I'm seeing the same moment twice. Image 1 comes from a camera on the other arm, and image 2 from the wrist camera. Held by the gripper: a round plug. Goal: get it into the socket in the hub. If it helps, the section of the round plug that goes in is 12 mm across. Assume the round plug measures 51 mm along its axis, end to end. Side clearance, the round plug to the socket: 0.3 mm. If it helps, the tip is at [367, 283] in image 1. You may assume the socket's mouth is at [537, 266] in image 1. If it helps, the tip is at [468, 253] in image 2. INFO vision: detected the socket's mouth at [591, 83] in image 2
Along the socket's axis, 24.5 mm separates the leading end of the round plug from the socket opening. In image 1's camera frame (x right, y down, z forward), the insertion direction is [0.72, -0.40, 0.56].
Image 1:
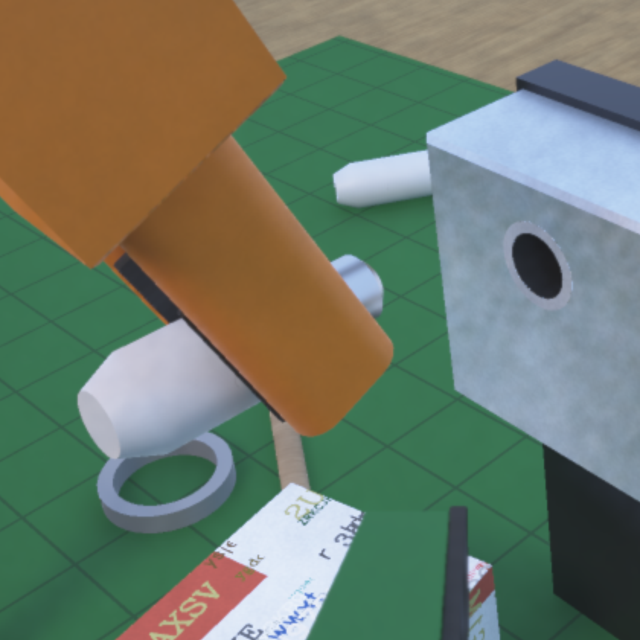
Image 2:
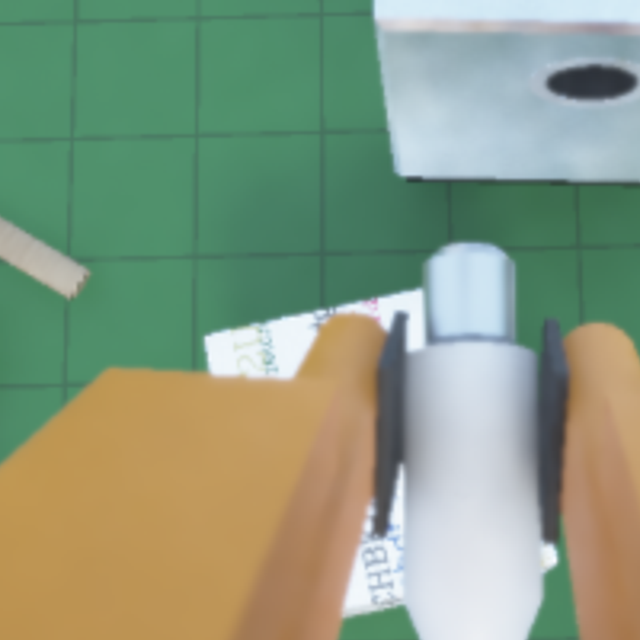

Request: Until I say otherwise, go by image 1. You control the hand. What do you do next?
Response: Swing the round plug's tail end 2° further from the camera, pivoting on its tip. Shift the round plug 11.2 mm toward the bottom of the picture and 11.5 mm nearer to the camera. Then slide it straight in.
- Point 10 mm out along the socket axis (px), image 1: [494, 289]
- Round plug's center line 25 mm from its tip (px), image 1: [246, 347]
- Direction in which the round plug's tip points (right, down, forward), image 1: [0.70, -0.39, 0.60]
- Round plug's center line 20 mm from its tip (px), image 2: [470, 404]
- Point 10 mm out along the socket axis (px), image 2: [591, 154]
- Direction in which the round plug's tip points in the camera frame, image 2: [0.00, -0.98, 0.21]
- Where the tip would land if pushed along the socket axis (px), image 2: [473, 75]
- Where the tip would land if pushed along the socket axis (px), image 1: [474, 227]
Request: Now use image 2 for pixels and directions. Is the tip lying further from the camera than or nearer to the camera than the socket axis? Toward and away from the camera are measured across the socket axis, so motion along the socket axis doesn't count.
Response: Nearer
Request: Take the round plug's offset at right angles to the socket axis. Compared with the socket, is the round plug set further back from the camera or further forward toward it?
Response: Further forward
